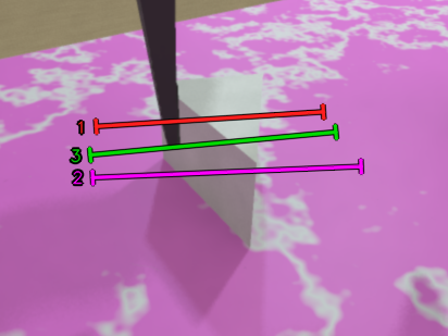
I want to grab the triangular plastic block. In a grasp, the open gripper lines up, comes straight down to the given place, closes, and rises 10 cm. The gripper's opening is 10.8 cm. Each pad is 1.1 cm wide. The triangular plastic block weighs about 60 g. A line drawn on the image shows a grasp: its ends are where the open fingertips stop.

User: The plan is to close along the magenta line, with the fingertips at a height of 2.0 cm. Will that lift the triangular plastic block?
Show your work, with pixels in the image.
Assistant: Open fingertips: [92, 177] and [361, 166]
Way in: clear.
The fingers overlap it by 2.0 cm from their tips.
Width at the pads: 2.0 cm
Once gripped, the pads press on it about 20° from head-on.
Weight: about 60 g
Center of mass: [223, 142], 2.3 cm horizontally from the middle of where it's gripped
The pads can hold that.
Answer: Yes.
